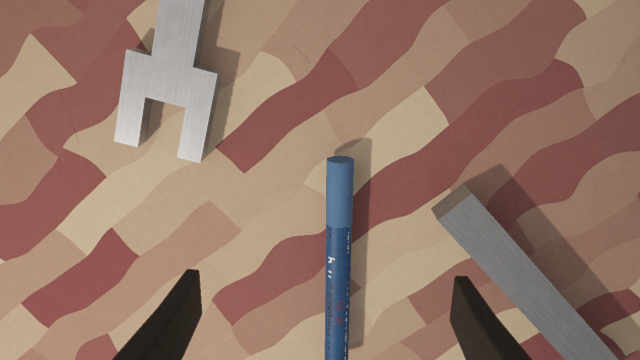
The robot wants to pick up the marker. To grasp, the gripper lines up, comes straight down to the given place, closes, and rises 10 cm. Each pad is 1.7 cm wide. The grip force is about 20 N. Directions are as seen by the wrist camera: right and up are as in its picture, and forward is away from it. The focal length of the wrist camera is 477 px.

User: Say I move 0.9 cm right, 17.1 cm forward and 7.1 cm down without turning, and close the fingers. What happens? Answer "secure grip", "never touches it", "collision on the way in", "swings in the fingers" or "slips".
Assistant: secure grip
